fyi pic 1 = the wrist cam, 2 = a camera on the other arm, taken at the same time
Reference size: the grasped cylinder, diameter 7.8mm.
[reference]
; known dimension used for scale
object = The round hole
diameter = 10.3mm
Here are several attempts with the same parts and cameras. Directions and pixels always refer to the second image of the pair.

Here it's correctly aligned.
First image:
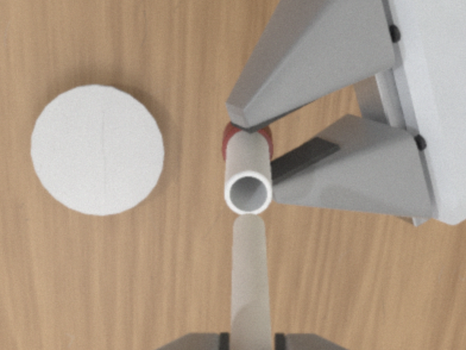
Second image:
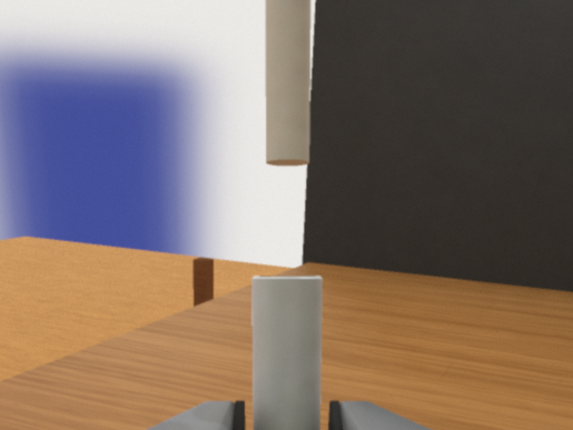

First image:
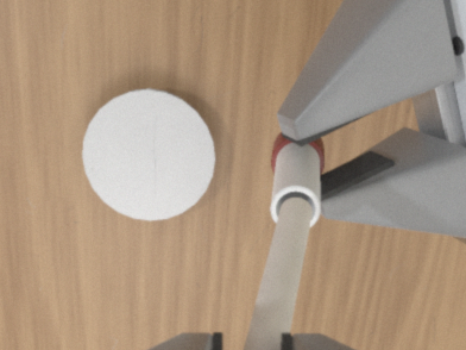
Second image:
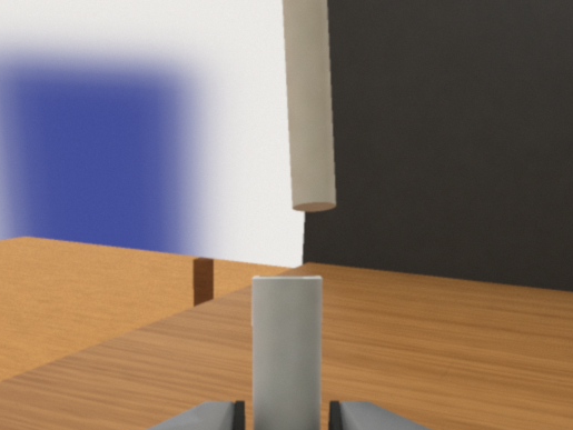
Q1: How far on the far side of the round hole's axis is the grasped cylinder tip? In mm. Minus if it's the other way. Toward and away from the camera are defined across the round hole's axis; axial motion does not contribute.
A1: -1.8

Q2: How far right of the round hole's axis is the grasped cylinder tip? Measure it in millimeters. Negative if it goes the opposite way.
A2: 4.7

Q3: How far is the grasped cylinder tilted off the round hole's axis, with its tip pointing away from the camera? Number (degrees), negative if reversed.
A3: -6
